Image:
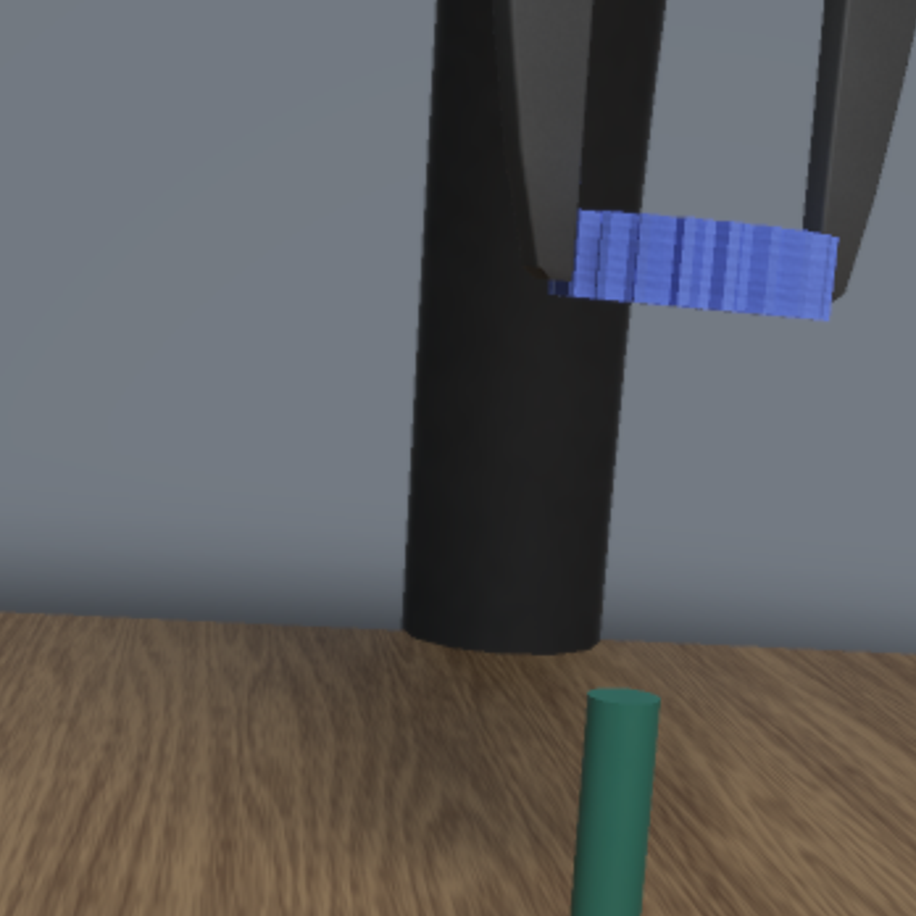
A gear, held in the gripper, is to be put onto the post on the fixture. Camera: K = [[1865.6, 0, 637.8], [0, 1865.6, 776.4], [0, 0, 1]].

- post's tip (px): (624, 696)
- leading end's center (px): (688, 307)
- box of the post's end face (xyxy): [587, 687, 660, 704]
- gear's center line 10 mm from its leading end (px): (694, 244)
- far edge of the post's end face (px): (625, 688)
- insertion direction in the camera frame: [-0.08, 0.96, 0.25]
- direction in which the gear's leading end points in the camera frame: [-0.09, 0.97, 0.24]
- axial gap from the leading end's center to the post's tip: 63.9 mm
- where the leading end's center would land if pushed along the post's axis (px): (654, 690)
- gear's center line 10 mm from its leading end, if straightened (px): (694, 244)
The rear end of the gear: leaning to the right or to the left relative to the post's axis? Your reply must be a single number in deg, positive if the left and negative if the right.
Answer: 0
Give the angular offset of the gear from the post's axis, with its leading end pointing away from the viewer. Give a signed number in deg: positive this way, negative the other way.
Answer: -1
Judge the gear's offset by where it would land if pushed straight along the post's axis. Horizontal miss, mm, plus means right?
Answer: 5.0 mm
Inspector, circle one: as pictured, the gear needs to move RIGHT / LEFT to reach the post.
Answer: Left
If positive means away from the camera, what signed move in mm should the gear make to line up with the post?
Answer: -7.0 mm
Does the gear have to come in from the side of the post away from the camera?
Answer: Yes
